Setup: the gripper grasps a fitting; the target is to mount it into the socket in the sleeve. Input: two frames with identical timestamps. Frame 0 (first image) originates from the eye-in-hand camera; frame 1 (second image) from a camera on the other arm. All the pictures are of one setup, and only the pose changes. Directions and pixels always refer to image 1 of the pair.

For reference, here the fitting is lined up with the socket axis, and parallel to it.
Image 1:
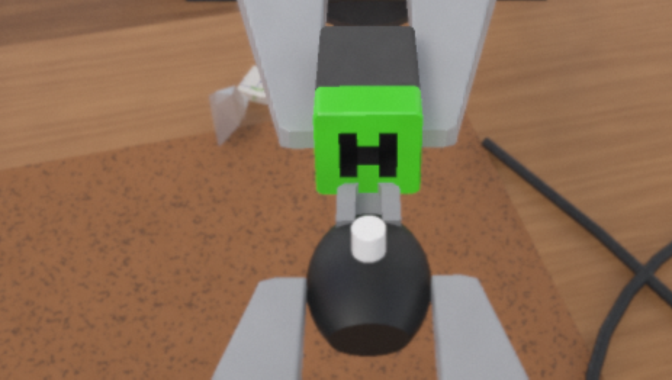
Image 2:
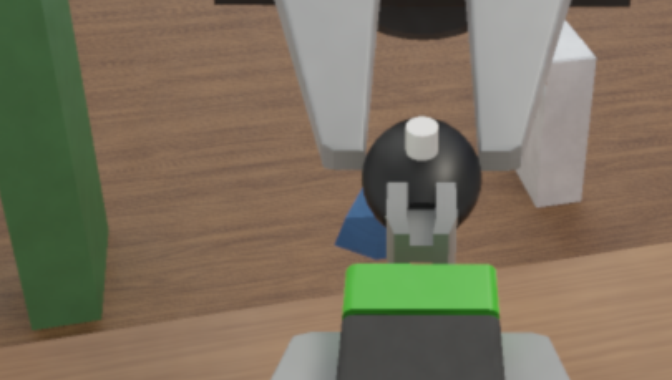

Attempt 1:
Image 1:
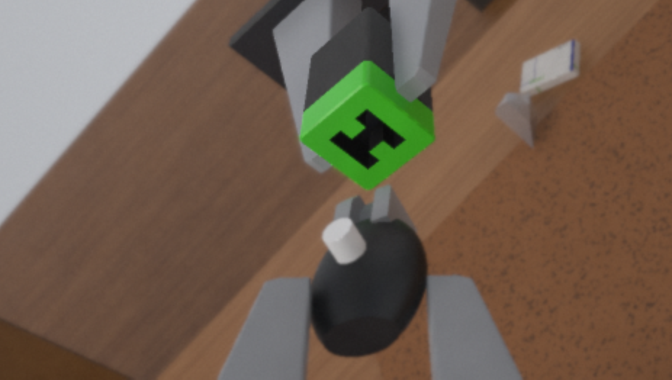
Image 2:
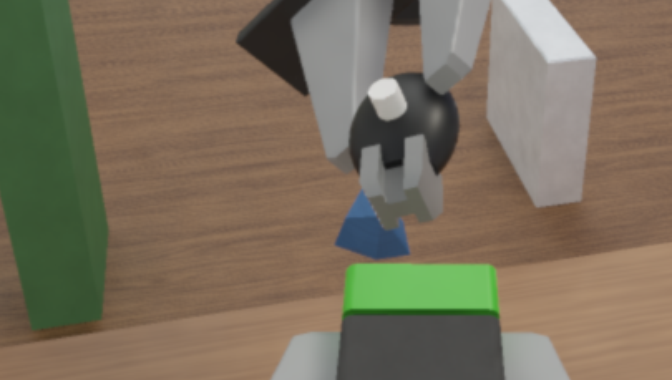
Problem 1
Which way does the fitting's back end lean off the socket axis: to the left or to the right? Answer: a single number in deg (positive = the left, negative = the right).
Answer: 5

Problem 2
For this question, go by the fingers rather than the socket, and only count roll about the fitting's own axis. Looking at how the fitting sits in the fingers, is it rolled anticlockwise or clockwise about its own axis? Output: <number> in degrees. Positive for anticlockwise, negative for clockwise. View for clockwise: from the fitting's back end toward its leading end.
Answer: 27

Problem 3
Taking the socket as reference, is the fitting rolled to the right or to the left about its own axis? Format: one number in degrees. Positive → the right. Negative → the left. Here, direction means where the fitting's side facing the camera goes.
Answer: 19

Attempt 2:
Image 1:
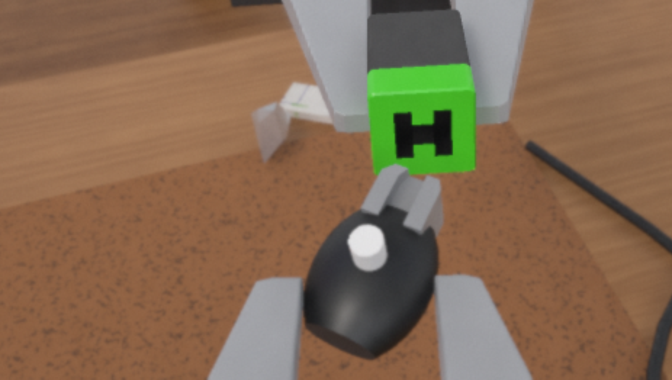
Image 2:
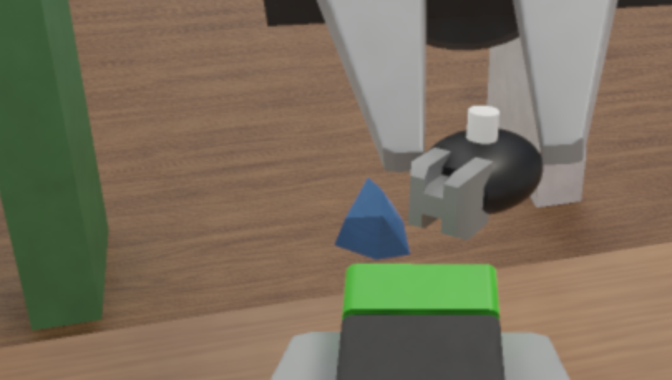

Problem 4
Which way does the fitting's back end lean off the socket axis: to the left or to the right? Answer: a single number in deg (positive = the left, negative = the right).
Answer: 28

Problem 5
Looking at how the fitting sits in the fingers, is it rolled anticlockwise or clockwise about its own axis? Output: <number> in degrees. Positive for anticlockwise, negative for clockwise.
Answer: 7

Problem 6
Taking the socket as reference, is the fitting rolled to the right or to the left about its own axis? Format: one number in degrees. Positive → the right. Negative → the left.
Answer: 2

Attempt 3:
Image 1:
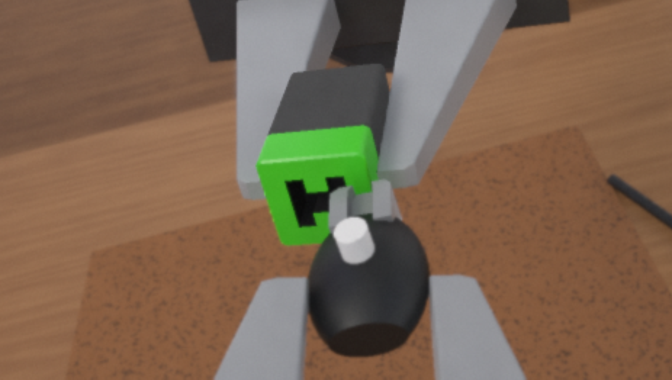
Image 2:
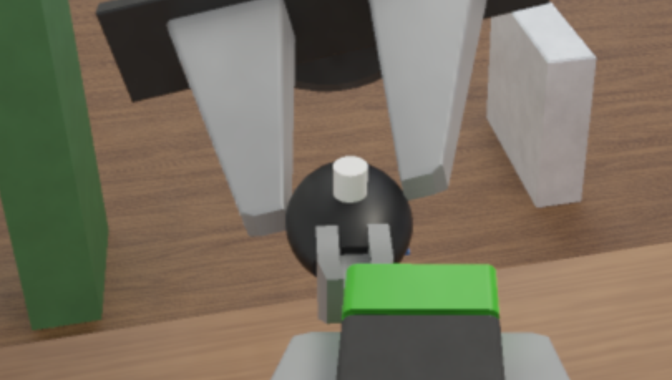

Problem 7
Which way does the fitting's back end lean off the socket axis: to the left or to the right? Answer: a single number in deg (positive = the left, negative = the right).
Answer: -8

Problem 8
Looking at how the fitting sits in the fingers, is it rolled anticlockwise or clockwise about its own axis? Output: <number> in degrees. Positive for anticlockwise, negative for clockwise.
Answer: 14

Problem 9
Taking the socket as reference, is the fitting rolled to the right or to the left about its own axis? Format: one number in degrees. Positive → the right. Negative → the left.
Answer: -3

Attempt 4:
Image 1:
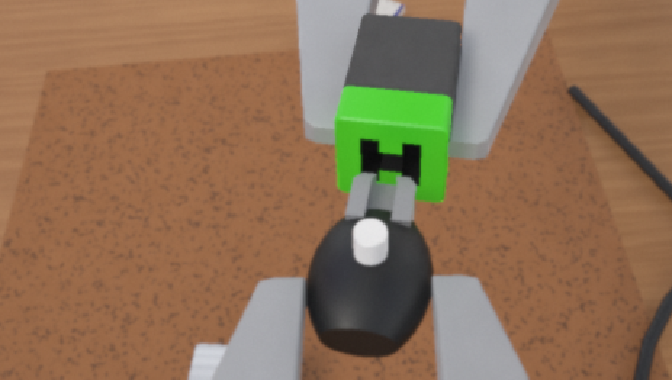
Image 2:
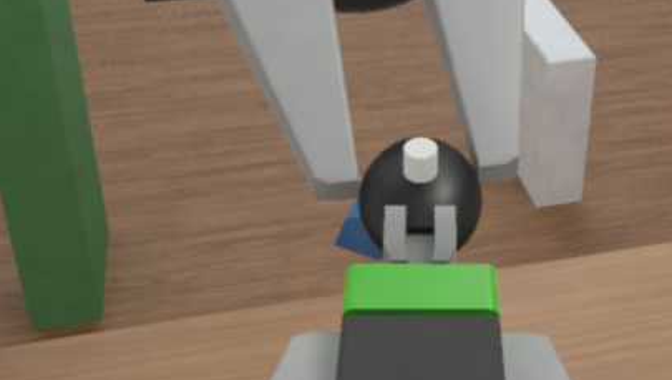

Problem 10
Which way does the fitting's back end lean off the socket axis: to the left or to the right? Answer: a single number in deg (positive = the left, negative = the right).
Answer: 0

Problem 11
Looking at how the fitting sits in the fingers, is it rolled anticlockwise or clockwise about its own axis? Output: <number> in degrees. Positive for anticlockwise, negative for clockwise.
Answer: 1

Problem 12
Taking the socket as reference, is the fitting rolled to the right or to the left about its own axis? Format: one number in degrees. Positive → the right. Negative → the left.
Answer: 0

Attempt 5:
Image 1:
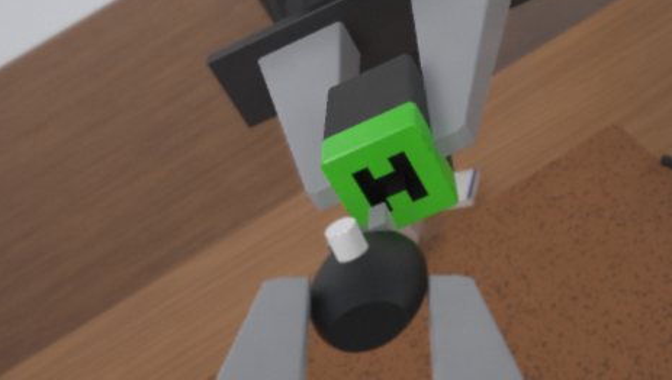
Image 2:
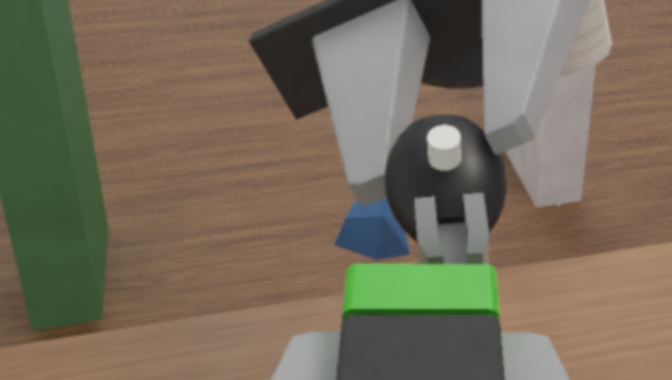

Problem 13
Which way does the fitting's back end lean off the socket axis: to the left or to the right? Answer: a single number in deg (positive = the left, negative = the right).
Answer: 0

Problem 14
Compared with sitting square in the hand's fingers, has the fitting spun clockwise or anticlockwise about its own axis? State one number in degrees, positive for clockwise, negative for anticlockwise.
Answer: -24

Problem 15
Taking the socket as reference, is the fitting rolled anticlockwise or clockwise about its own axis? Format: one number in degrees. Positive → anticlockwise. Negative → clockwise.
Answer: -3
